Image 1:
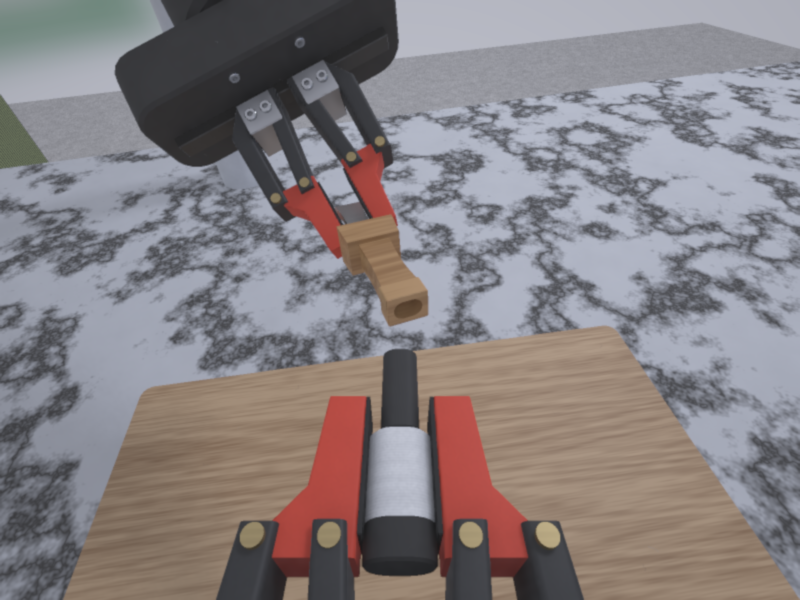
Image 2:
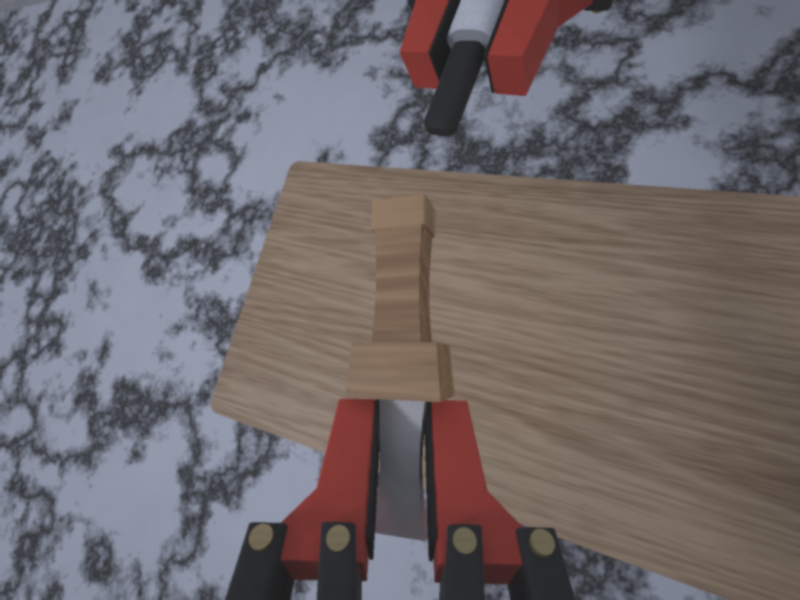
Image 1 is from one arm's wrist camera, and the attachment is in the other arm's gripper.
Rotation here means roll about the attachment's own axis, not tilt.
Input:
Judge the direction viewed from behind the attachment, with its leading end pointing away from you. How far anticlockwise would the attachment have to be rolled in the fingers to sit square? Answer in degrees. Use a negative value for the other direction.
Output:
-18

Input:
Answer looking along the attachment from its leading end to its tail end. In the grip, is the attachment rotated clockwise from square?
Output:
yes
